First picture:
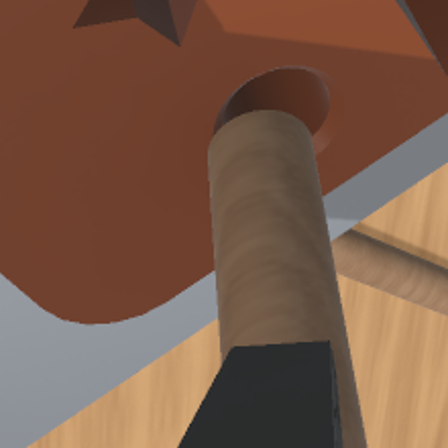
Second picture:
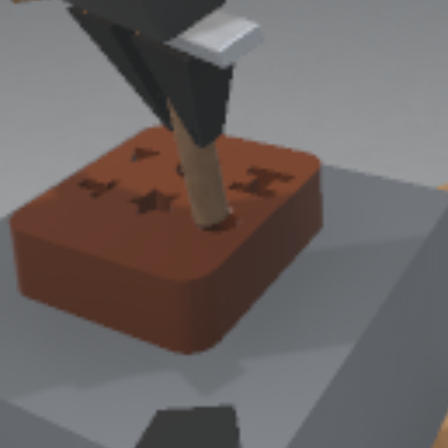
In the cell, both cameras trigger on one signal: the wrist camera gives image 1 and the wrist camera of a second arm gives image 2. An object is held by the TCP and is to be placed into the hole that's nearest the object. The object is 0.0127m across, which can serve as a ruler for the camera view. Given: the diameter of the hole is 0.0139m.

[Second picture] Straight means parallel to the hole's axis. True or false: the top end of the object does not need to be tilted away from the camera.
False

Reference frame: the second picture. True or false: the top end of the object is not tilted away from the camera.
True

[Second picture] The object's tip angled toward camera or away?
away

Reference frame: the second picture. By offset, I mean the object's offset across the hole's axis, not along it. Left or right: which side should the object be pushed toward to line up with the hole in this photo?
right

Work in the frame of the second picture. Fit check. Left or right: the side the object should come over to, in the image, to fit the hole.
Right

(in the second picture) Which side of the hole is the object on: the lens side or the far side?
the lens side

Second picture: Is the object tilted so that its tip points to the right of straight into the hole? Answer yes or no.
yes
